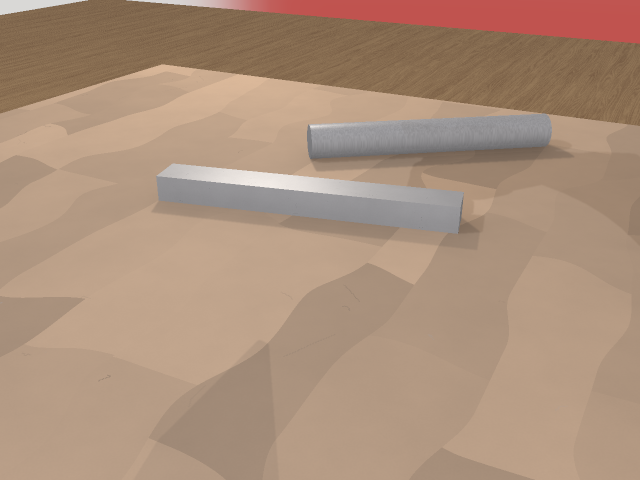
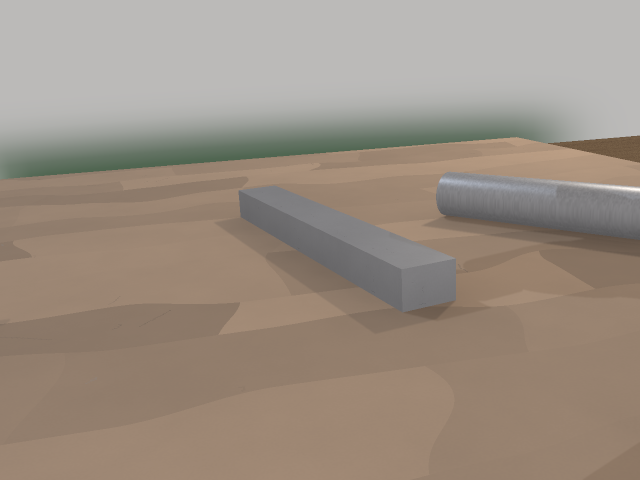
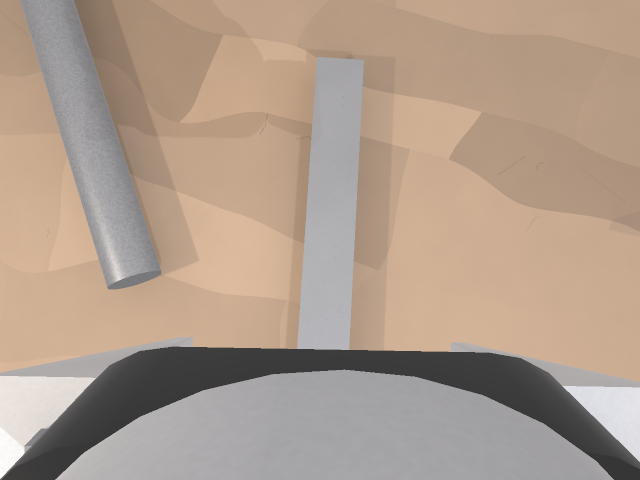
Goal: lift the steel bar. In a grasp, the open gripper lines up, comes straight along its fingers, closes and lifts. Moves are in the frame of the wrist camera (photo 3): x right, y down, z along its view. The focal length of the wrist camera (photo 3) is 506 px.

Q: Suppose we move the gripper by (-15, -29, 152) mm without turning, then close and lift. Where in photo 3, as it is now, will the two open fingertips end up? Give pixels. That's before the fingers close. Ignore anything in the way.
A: (233, 239) and (356, 242)

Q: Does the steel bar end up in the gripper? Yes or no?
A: Yes

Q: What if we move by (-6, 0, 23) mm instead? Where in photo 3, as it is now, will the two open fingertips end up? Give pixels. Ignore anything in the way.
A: (193, 328) and (413, 332)

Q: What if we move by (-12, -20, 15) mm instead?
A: (166, 266) and (398, 271)

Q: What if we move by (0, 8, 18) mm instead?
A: (207, 356) and (435, 361)

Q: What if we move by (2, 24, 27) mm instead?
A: (219, 398) and (435, 401)
